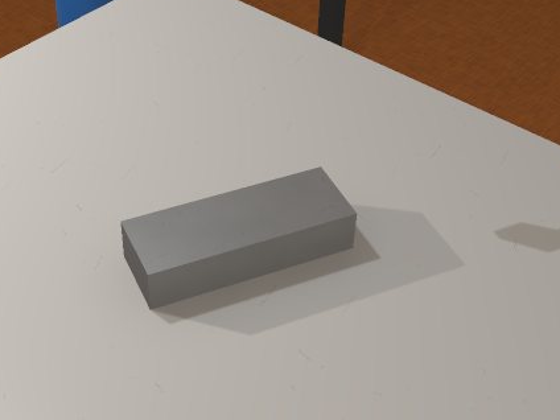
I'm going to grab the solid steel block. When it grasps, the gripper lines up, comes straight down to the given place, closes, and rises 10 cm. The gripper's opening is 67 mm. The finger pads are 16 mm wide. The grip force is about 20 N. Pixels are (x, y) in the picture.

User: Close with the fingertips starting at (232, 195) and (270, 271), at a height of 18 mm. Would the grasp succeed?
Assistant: Yes
